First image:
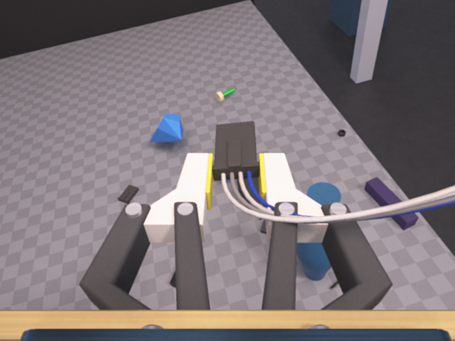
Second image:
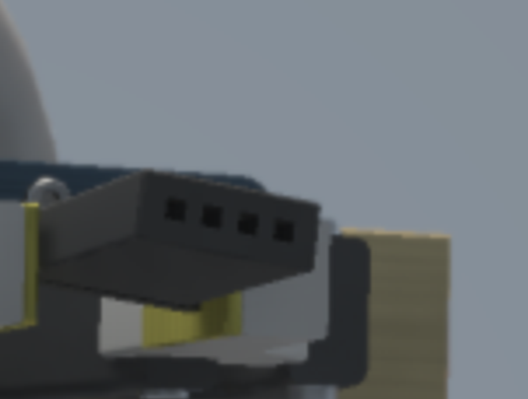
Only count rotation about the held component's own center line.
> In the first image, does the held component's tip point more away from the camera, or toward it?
away
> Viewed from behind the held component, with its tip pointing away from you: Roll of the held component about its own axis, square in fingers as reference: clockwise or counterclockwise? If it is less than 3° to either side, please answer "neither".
counterclockwise
